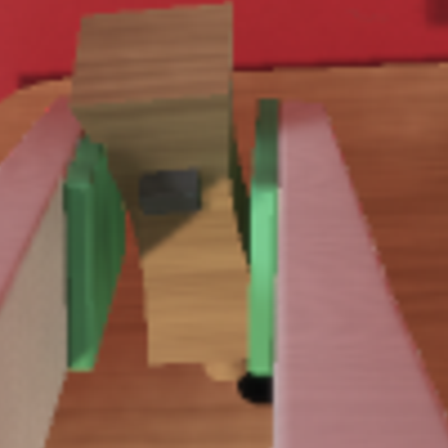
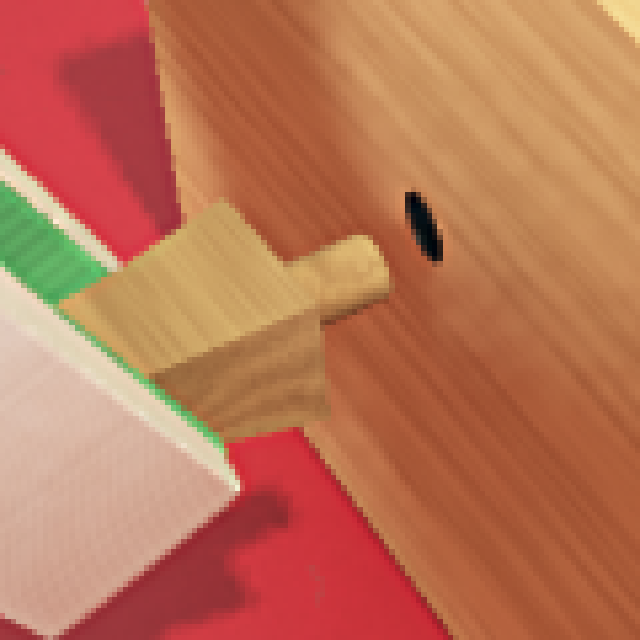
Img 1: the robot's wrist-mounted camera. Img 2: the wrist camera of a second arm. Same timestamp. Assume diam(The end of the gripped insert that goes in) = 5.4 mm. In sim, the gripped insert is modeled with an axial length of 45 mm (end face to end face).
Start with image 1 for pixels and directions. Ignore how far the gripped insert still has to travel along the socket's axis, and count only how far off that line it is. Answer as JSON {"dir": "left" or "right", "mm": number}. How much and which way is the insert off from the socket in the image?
{"dir": "left", "mm": 3.6}
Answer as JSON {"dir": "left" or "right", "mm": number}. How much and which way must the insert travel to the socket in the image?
{"dir": "right", "mm": 3.6}
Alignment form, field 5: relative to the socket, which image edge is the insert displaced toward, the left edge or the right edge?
Left edge
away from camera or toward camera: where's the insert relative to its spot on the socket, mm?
toward camera, 1.1 mm
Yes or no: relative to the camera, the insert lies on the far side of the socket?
No
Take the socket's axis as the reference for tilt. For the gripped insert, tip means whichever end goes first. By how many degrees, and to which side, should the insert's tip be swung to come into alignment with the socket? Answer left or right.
3 degrees, left
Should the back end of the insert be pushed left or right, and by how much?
Right, 3°
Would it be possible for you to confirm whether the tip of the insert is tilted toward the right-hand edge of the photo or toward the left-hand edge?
It is tilted toward the right-hand edge.
